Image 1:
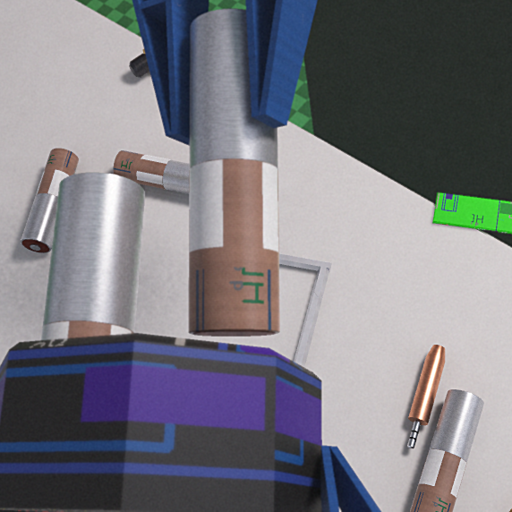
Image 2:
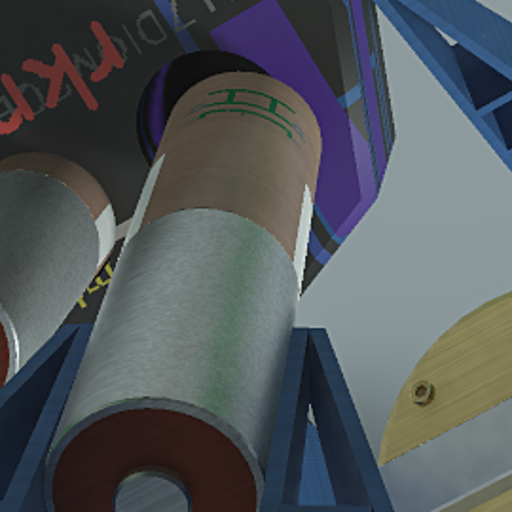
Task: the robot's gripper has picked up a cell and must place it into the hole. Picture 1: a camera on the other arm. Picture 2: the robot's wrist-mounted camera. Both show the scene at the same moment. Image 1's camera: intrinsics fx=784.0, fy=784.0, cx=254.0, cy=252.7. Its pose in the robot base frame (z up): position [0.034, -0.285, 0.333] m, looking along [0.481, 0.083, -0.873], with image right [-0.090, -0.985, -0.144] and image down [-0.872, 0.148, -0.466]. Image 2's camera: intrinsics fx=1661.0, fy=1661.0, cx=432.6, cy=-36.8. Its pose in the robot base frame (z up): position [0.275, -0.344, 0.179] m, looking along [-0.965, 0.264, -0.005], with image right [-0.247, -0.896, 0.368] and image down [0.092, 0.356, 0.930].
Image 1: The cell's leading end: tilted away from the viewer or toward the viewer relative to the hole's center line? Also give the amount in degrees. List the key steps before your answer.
Leading end at [234, 334]
50 mm back along its center line: [233, 94]
If it were straight, that would be at [241, 111]
The difference has a component of 19.7 px toward the viewer
At about 2.36 px/mm, that's 19.7 / 2.36 = 8.3 mm
Its tail end leans asin(8.3 / 50) = 10° that way, so its leading end points away from the viewer
So: 10° away
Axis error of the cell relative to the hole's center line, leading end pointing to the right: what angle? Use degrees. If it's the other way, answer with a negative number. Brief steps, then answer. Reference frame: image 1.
Leading end at [234, 334]
50 mm back along its center line: [233, 94]
If it were straight, that would be at [241, 111]
The difference has a component of 9.3 px to the left
At about 4.66 px/mm, that's 9.3 / 4.66 = 2.0 mm
Its tail end leans asin(2.0 / 50) = 2° that way, so its leading end points to the right
So: 2
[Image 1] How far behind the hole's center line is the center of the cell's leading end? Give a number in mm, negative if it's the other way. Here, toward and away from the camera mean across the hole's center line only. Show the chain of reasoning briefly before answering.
Image 1: leading end at [234, 334], hole at [213, 364]
Image 2: leading end at [243, 141], hole at [214, 126]
Let g be the gap along the axis, d the offset away from image 1's camera, and s the offset to the right in image 1
s ≈ 3.8 mm
In image 1 it looks 6.1 mm out along the axis: 0.98 g - 0.19 d = 6.1
In image 2 it looks 3.9 mm across the axis (right is positive): -0.93 d + 0.37 s = 3.9
Solving: g = 5.7 mm, d = -2.7 mm
So: -2.7
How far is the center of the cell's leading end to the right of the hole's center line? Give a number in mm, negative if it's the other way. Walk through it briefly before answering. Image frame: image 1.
Leading end at [234, 334], hole at [213, 364]
Gap along the axis ≈ 5.7 mm
Pushed straight in, it lands at [233, 362]
Its miss has a component of 19.2 px to the right
Scale that way ≈ 5.05 px/mm
Offset = 19.2 / 5.05 = 3.8 mm
So: 3.8
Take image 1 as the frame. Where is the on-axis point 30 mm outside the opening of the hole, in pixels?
[219, 224]
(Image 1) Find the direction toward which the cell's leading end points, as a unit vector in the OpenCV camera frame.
[0.01, 0.99, -0.16]
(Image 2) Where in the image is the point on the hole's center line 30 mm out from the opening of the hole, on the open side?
[157, 207]
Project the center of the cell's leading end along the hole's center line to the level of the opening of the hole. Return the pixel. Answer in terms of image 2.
[252, 128]
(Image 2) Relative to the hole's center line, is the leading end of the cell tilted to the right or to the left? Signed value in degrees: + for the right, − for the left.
-3
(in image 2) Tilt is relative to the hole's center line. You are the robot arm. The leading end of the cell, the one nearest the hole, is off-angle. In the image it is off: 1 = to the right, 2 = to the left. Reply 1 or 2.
2
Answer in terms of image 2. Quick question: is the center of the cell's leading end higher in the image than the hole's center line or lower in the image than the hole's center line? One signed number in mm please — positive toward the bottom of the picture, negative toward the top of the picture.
0.1
